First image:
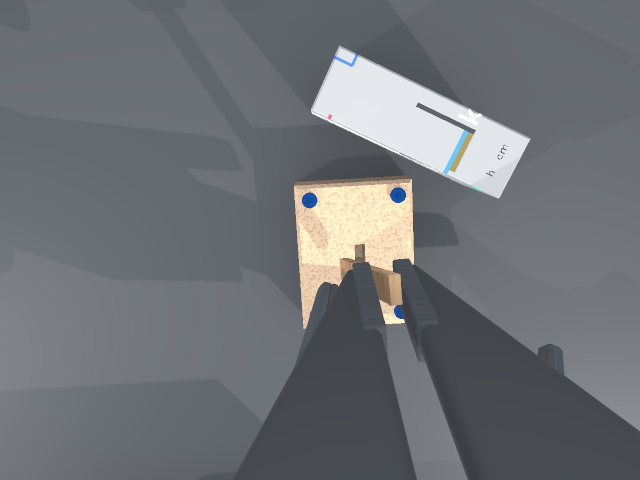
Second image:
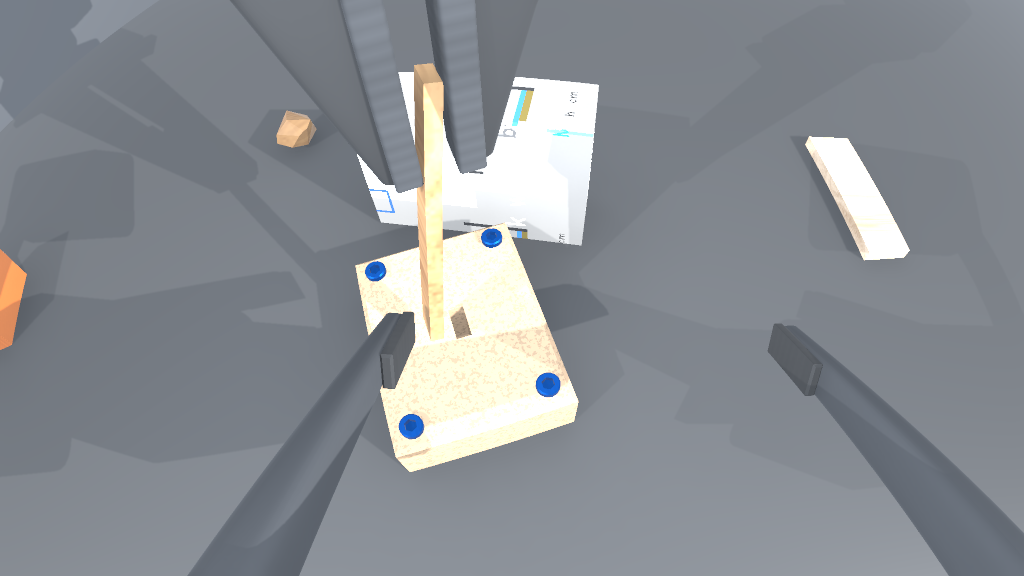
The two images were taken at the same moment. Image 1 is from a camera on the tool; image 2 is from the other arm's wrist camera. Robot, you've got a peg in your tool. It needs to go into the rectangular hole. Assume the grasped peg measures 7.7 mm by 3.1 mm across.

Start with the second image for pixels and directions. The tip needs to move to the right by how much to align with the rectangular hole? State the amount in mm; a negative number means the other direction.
6.4

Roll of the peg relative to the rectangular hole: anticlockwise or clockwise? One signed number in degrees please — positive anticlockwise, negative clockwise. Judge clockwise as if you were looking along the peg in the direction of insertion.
2

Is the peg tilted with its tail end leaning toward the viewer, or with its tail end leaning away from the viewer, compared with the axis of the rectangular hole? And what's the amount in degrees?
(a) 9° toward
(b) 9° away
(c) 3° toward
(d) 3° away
b

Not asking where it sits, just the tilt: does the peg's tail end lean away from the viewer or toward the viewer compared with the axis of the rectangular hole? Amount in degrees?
9° away

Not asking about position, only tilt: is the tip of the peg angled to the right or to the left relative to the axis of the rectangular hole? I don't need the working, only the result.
left

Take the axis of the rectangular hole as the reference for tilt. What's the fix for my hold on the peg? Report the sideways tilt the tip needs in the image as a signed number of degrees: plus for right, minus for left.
10°

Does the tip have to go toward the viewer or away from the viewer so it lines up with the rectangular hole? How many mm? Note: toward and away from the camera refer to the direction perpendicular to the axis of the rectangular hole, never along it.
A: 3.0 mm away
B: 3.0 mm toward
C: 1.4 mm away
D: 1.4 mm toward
A

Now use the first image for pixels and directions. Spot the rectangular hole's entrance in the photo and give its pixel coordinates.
(360, 255)

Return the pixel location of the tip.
(344, 268)

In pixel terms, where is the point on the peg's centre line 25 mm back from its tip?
(360, 275)

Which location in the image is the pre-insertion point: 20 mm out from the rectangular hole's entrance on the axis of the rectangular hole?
(364, 268)

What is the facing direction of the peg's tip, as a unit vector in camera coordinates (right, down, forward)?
[-0.17, -0.04, 0.99]

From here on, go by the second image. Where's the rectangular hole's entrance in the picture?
(459, 322)

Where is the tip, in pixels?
(433, 327)

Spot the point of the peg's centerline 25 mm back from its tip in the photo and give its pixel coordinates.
(430, 246)

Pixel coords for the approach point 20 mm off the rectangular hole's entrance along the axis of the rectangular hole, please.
(448, 277)

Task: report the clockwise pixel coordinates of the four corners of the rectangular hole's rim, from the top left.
(448, 310), (462, 306), (471, 334), (456, 339)

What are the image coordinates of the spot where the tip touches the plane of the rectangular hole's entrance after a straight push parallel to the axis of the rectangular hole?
(438, 340)

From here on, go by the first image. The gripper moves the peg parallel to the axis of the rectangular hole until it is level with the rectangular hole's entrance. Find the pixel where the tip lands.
(343, 264)

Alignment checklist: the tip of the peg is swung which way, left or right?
left
